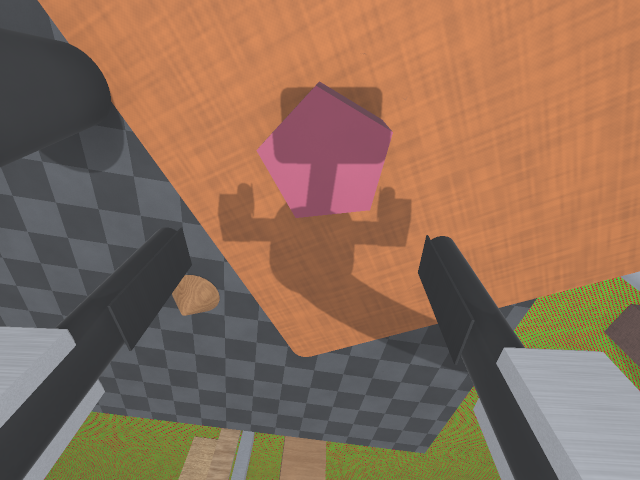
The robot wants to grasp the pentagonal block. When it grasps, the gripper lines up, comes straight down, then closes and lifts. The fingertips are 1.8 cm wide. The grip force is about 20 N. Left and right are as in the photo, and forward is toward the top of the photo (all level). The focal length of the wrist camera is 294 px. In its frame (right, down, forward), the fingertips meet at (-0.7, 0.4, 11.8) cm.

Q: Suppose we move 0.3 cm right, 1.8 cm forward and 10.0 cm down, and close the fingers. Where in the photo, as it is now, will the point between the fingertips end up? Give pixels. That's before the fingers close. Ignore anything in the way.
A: (320, 145)

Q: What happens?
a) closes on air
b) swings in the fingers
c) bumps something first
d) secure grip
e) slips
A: d

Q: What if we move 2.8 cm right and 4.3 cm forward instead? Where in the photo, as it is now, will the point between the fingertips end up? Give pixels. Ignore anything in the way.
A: (386, 139)

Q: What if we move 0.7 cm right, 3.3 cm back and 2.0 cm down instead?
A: (322, 283)
